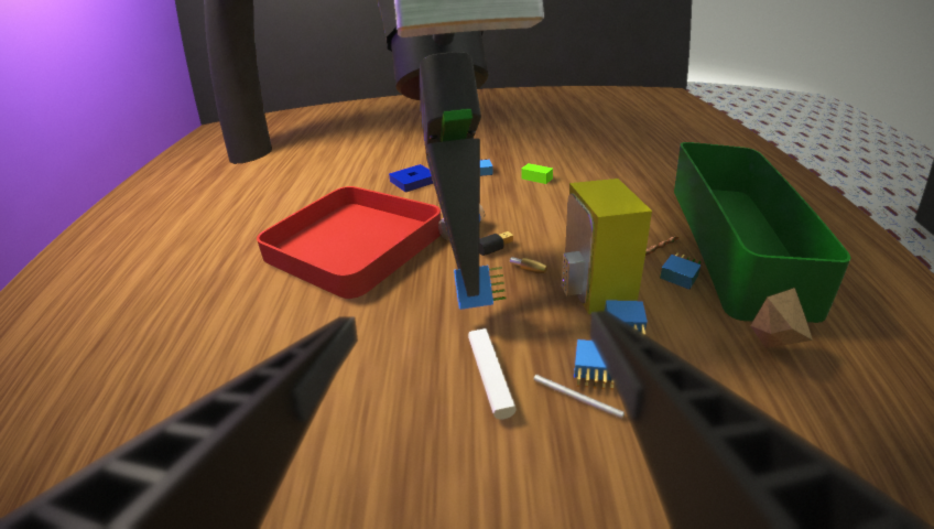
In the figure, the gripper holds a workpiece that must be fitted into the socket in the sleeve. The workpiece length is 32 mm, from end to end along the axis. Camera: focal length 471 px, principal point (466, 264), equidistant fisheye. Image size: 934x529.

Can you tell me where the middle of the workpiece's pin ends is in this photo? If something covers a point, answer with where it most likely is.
(503, 282)

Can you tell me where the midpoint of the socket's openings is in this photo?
(564, 275)

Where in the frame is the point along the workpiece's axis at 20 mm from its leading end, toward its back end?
(474, 286)

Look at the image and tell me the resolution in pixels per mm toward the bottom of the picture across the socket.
1.4

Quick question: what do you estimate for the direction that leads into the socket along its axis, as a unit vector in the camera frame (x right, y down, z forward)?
[0.99, -0.14, 0.09]

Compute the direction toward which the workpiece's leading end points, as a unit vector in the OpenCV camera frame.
[0.99, -0.14, 0.09]

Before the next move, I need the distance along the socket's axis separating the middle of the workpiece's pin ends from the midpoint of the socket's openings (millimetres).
43.7

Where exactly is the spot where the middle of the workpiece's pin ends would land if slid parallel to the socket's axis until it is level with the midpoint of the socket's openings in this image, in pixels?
(564, 273)

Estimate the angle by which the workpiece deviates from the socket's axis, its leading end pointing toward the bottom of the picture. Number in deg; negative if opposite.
0

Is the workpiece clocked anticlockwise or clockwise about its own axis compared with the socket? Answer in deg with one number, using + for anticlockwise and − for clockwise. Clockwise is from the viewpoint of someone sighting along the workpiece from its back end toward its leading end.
+33

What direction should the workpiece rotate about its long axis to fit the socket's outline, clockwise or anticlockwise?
clockwise

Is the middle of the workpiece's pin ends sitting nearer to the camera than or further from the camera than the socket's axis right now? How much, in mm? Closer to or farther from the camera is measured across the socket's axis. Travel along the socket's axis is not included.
Can't tell exactly from this view: probably between 7.0 mm nearer and 4.0 mm further. A closer look or another angle would help.

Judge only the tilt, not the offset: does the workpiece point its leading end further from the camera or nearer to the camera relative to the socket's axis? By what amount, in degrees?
0°

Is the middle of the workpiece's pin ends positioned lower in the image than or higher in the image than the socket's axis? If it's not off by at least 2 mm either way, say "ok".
ok
